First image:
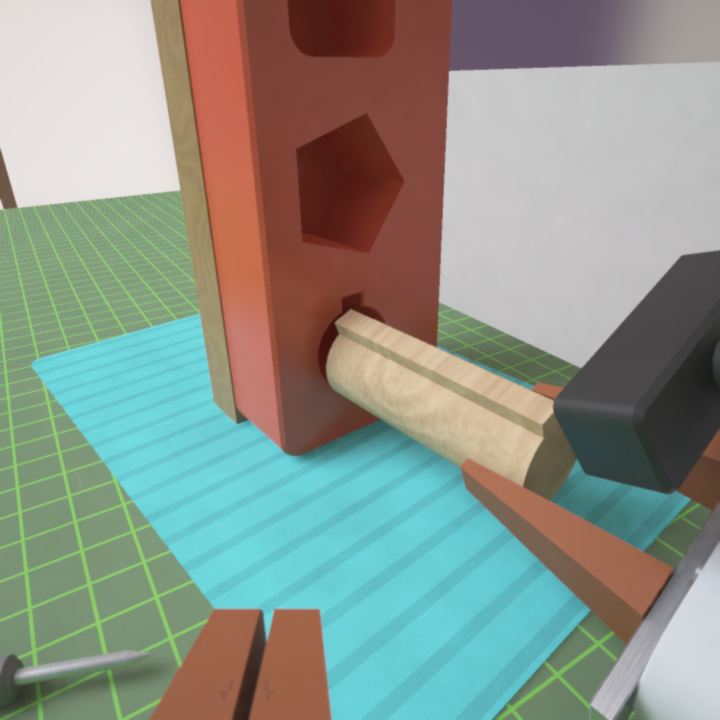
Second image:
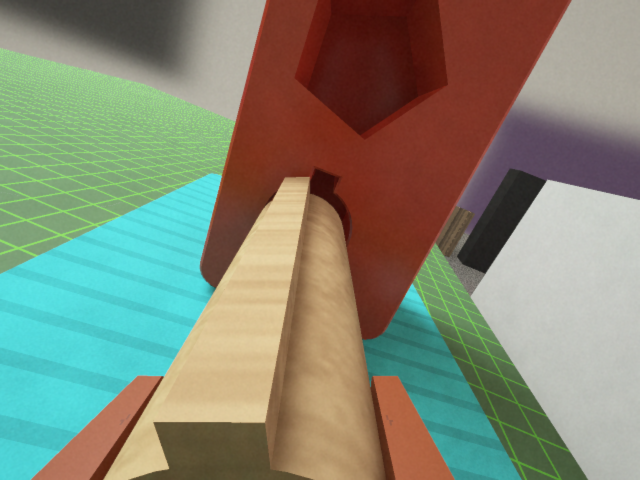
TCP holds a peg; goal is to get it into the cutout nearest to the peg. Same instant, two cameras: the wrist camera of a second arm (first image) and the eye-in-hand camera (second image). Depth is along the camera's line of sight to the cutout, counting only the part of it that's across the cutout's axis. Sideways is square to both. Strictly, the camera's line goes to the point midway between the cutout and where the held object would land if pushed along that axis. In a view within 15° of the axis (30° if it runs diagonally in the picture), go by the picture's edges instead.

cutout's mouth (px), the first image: (354, 347)
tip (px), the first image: (358, 357)
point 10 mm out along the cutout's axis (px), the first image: (367, 355)
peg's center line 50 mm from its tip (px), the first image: (440, 400)
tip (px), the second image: (299, 234)
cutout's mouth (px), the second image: (306, 227)
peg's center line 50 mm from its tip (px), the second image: (287, 304)
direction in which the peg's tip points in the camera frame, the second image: [0.01, -0.40, 0.92]
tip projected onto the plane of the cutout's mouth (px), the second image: (301, 230)
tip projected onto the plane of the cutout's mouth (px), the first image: (351, 353)
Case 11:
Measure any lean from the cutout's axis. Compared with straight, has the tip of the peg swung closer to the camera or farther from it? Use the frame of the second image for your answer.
closer
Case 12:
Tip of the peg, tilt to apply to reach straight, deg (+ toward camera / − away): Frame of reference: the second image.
-2°
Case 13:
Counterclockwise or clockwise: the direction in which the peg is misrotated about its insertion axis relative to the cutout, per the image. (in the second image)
counterclockwise
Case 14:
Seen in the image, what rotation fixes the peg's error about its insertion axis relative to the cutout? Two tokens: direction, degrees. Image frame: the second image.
clockwise 21
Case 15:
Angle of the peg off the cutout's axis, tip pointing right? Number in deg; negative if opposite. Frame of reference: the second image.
-4
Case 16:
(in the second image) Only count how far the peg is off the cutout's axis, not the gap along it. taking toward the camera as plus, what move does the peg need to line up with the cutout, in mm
+2.3 mm
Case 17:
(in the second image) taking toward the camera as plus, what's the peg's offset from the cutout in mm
-2.3 mm
